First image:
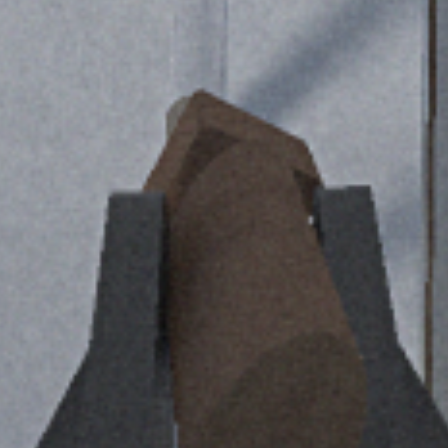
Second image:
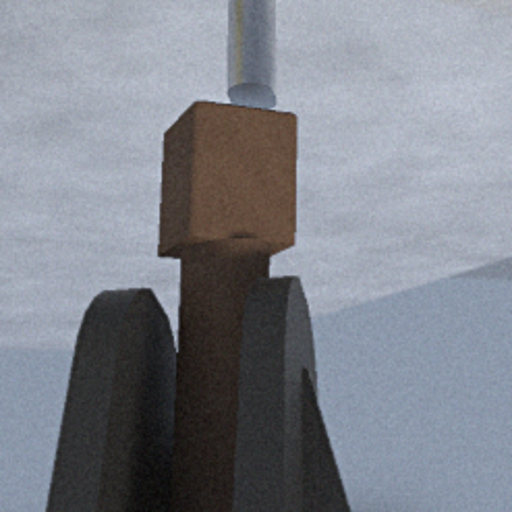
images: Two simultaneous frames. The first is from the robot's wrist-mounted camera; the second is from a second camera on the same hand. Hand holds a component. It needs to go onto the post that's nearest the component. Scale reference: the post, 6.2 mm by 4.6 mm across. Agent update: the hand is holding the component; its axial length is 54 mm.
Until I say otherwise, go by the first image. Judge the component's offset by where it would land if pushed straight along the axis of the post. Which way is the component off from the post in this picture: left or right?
right

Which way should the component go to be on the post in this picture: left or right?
left

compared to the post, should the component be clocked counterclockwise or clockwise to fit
counterclockwise

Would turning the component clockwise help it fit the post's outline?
No.

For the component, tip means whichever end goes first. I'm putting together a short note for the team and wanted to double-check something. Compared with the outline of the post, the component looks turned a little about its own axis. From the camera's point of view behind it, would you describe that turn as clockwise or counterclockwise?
Clockwise

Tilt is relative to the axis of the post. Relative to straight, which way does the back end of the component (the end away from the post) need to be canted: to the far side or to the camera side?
Far side

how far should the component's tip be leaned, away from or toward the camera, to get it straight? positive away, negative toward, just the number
-9°

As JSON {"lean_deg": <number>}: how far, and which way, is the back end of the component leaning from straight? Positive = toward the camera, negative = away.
{"lean_deg": 9}

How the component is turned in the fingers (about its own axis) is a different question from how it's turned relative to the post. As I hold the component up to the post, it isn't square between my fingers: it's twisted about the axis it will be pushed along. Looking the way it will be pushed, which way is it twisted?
Clockwise

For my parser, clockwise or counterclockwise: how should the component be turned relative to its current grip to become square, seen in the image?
counterclockwise

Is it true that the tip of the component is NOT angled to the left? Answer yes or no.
no

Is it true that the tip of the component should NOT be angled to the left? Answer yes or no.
yes

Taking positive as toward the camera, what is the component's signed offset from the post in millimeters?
-2.4 mm
